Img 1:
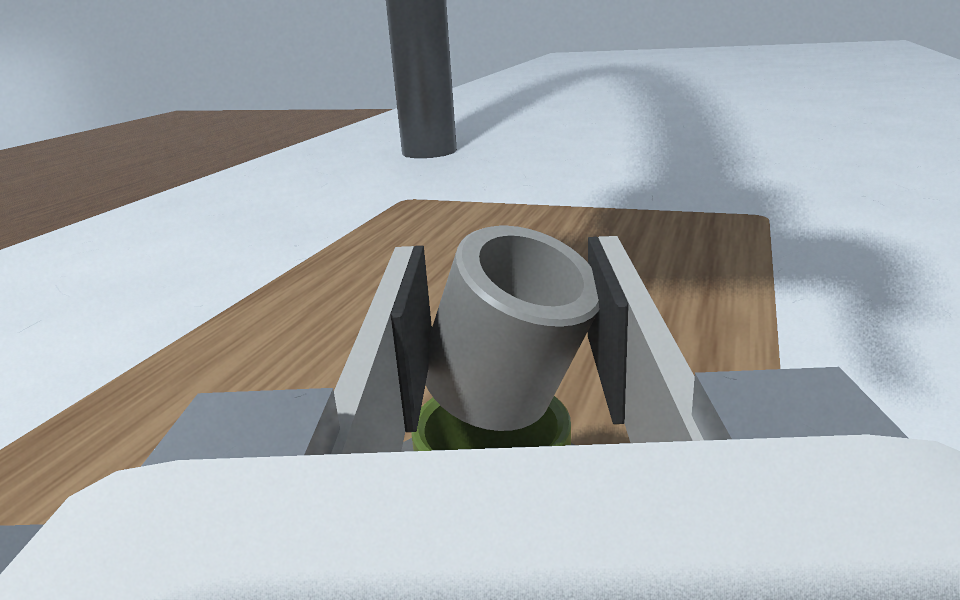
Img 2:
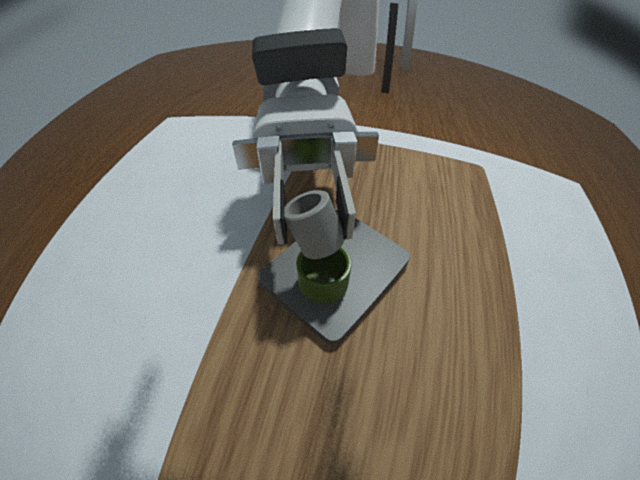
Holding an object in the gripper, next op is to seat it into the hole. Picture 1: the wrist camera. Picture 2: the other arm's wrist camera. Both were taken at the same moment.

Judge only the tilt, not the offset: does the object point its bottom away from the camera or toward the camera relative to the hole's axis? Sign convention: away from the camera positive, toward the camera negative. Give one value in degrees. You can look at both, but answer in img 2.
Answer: -13

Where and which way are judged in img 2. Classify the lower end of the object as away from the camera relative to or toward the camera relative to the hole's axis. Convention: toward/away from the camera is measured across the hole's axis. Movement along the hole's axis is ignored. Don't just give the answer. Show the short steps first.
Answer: Img 2: bottom at (323, 242), hole at (323, 261)
Img 1: bottom at (487, 376), hole at (490, 420)
Let g be the gap along the axis, d the offset away from img 2's camera, and s the offset to the right in img 2
s ≈ -0.5 mm
In img 2 it looks 10.4 mm out along the axis: 0.57 g + 0.82 d = 10.4
In img 1 it looks 8.1 mm out along the axis: 0.82 g - 0.56 d + 0.09 s = 8.1
Solving: g = 12.6 mm, d = 3.9 mm
Final answer: away

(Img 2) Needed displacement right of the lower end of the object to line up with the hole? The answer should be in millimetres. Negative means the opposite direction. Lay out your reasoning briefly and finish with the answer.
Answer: Bottom at (323, 242), hole at (323, 261)
Gap along the axis ≈ 12.6 mm
Pushed straight in, it lands at (323, 256)
Its miss has a component of 0.8 px left
Scale that way ≈ 1.74 px/mm
Offset = 0.8 / 1.74 = 0.5 mm
Final answer: 0.5

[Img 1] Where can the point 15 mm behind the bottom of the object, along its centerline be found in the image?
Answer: (511, 318)

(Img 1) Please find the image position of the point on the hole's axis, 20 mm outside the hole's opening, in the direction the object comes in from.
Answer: (484, 331)

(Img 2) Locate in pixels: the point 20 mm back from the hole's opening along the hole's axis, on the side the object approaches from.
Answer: (324, 239)

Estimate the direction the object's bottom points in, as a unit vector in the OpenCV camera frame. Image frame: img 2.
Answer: [0.36, 0.74, 0.57]

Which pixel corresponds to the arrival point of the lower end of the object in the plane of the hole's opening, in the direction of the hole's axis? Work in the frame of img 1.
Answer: (490, 431)

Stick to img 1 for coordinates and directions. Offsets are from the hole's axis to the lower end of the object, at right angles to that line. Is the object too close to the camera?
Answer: Yes.

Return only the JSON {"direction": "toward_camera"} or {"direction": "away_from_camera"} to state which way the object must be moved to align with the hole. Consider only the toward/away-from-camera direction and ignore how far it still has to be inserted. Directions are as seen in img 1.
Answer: {"direction": "away_from_camera"}
